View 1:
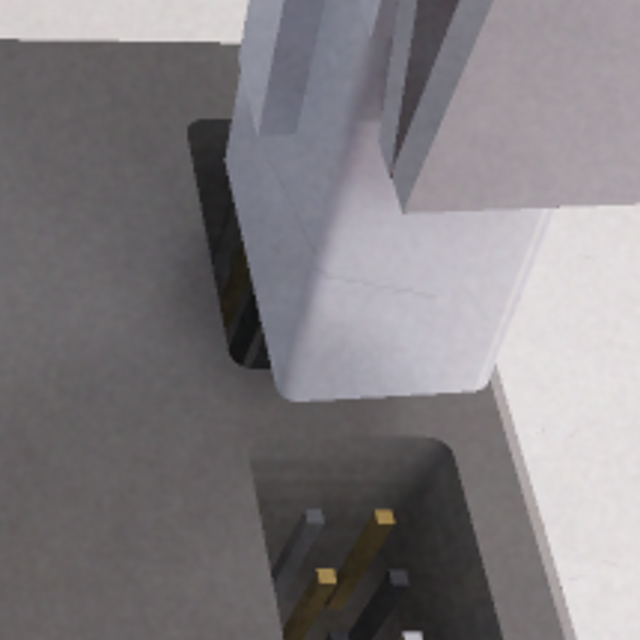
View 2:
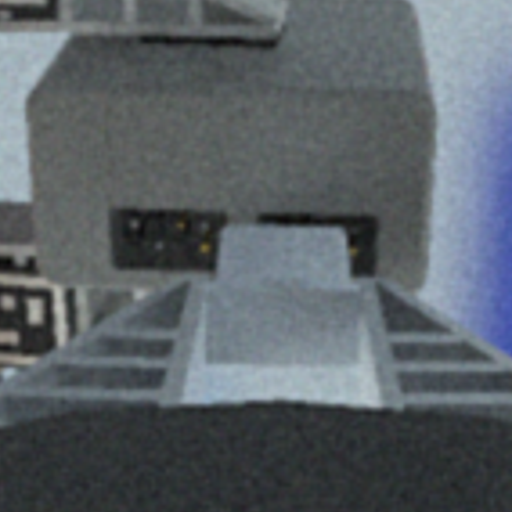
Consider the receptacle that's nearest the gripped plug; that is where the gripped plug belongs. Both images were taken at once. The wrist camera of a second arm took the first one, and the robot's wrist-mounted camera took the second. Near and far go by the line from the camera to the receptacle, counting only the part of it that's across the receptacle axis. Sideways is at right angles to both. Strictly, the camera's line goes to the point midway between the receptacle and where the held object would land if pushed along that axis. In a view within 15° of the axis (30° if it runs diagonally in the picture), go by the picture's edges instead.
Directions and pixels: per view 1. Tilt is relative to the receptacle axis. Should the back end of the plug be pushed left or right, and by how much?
Right, 7°
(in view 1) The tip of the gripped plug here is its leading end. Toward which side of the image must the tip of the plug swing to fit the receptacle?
Left
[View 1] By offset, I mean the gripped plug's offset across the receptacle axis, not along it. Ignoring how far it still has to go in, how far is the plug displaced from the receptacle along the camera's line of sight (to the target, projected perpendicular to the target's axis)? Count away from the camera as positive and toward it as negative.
-4 mm
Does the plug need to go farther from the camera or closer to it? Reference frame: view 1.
Farther from the camera, by 4 mm.
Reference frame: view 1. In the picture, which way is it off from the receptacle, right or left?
right
